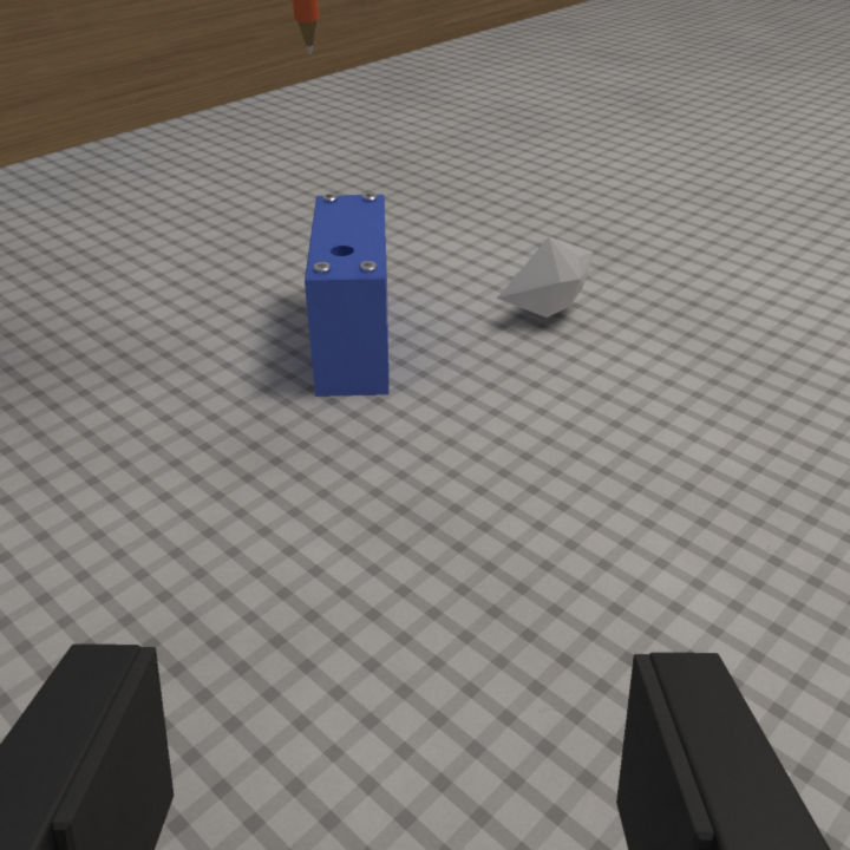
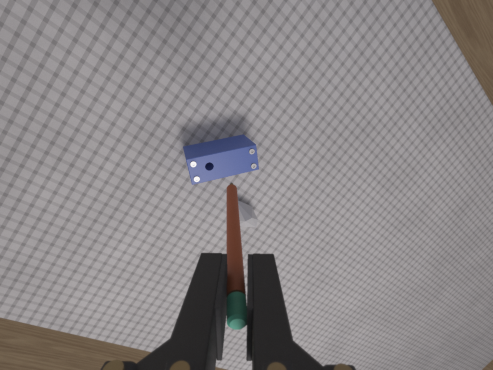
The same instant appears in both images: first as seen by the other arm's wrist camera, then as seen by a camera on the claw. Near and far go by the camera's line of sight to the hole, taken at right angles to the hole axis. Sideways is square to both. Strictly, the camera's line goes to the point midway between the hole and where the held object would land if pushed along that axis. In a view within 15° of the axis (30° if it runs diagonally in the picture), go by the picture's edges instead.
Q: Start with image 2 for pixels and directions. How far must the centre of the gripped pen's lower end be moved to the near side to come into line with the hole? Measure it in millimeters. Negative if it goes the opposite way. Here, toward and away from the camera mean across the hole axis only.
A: -4

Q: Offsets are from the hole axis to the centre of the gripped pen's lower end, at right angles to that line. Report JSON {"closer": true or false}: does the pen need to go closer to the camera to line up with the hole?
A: {"closer": false}
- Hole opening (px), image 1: x=342, y=250
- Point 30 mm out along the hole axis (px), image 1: x=336, y=164
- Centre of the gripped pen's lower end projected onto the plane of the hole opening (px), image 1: x=324, y=240
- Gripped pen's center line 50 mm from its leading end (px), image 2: x=233, y=218
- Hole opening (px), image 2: x=209, y=166
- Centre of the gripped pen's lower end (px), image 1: x=310, y=53
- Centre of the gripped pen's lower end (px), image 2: x=231, y=182

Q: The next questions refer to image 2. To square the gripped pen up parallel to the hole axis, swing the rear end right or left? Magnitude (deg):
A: Right, 11°

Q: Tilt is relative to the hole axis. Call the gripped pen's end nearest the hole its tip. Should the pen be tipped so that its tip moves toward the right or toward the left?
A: Its tip should move toward the left.
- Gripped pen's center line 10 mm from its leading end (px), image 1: x=307, y=20
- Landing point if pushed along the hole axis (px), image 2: x=216, y=158
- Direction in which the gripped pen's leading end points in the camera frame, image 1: [0.00, 0.65, 0.76]
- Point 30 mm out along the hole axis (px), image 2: x=214, y=177
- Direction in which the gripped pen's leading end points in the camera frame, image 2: [-0.07, -0.42, 0.91]

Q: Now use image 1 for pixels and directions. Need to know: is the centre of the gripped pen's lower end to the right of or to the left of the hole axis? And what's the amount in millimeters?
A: Left, 6 mm

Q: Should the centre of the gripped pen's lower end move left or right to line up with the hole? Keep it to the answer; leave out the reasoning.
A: Right

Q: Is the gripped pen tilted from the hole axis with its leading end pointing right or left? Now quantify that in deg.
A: Right, 1°
